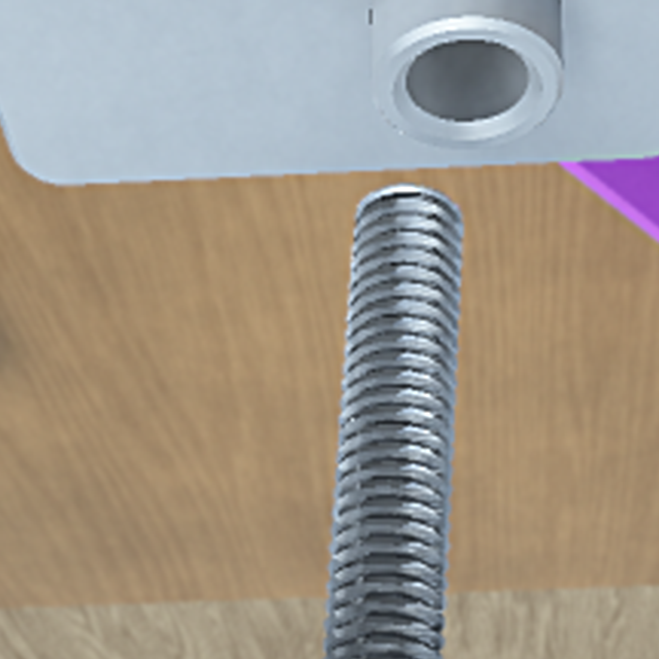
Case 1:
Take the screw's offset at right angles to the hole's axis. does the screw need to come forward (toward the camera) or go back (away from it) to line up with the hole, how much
forward, 1 mm
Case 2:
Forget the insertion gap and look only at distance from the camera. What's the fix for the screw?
Move it toward the camera.
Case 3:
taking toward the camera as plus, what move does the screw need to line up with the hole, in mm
+1 mm
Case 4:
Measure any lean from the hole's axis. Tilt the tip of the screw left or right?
Left
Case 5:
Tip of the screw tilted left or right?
Right
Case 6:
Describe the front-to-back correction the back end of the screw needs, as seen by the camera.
Leaning away from the camera
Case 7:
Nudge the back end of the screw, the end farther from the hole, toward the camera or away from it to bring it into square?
Away from it
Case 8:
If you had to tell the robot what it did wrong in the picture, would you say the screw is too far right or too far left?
I'd say it's too far left.
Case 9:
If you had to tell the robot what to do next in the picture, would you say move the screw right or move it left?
I'd say move it right.
